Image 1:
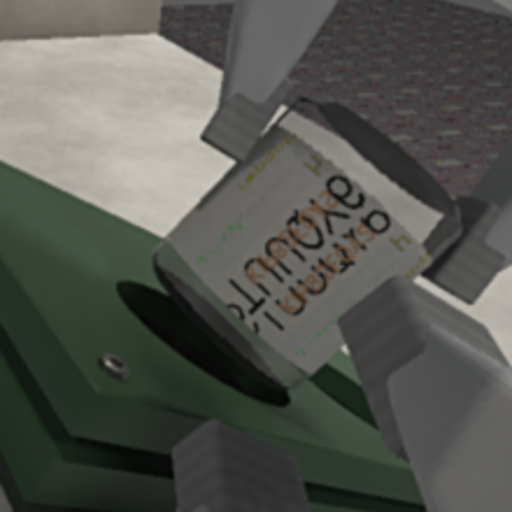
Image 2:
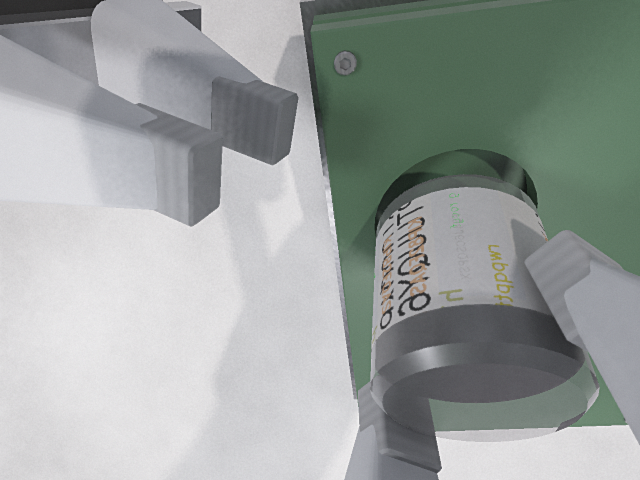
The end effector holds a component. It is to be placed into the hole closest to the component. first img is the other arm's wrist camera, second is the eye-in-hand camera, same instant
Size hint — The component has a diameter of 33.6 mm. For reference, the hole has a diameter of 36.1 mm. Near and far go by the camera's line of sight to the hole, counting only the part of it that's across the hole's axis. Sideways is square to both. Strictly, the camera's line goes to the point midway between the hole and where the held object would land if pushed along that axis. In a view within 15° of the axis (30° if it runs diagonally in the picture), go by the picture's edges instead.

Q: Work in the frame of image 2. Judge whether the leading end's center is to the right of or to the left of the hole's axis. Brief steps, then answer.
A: Leading end at (453, 230), hole at (453, 222)
Gap along the axis ≈ 3.7 mm
Pushed straight in, it lands at (449, 220)
Its miss has a component of 3.5 px to the left
Scale that way ≈ 4.6 px/mm
Offset = 3.5 / 4.6 = 0.8 mm
Answer: left

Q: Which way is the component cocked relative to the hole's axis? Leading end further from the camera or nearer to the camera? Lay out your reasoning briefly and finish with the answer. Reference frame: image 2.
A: If it were straight, the component would be seen about 39° from end-on
It's seen about 45° from end-on
Its tail end leans 45 - 39 = 6° further from the camera, so its leading end points nearer to the camera
Answer: nearer
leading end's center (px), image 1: (215, 324)
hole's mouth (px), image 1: (201, 338)
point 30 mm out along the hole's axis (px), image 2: (494, 323)
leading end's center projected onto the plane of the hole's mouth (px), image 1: (203, 341)
